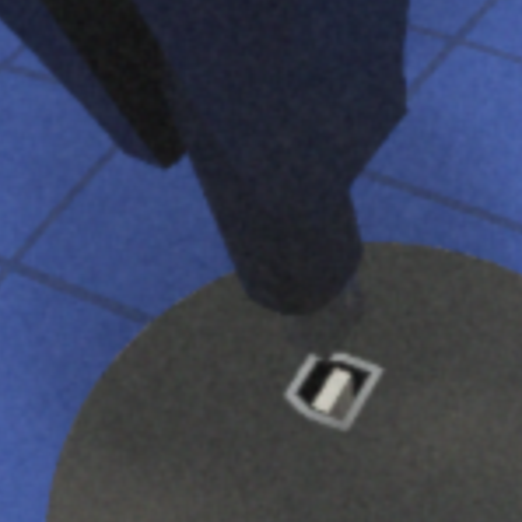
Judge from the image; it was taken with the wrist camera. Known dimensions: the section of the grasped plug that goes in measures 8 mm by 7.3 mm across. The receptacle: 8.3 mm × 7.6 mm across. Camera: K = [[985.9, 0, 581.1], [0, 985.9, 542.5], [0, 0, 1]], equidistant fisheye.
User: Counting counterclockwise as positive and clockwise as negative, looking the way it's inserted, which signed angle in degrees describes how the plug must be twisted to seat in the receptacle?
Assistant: 7°
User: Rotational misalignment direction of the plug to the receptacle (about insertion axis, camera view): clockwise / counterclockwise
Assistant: clockwise
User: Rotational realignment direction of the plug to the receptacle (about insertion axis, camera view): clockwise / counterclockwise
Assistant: counterclockwise
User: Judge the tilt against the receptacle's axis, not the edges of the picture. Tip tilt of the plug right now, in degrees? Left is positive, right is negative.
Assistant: -6°
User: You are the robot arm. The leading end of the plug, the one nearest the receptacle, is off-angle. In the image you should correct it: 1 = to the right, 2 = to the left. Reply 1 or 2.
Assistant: 2
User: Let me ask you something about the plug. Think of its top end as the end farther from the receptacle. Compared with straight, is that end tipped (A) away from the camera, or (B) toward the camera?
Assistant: B
